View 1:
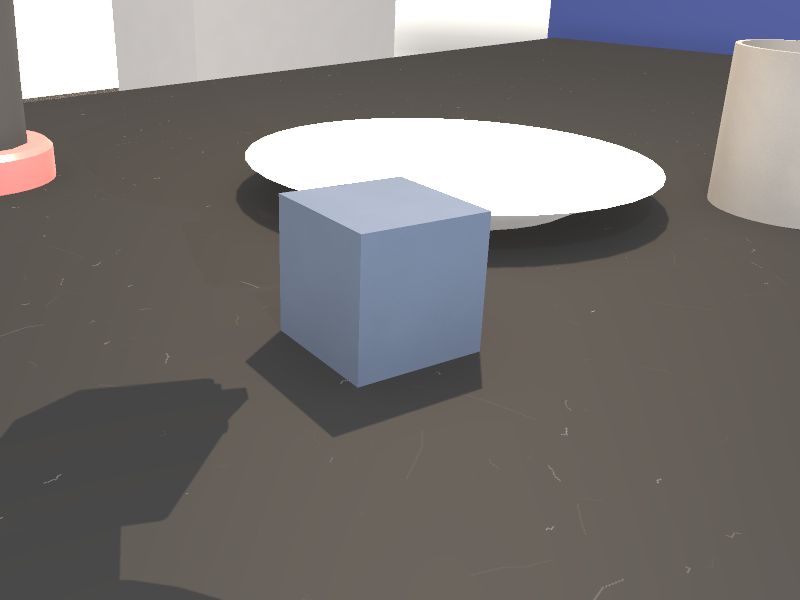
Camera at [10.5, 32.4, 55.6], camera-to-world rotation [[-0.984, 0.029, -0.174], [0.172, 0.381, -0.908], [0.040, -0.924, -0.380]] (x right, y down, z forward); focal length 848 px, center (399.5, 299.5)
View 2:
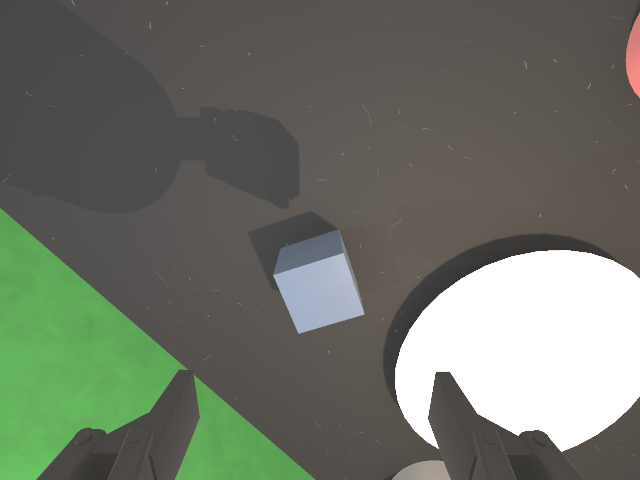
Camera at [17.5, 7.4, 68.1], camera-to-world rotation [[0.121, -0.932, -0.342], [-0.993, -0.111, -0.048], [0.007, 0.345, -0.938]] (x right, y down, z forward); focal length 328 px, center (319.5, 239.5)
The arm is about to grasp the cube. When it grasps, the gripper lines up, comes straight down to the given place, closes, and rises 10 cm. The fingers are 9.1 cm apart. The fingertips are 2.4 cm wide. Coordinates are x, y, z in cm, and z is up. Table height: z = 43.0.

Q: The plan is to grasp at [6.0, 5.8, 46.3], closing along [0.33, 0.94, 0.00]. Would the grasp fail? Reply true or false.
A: false
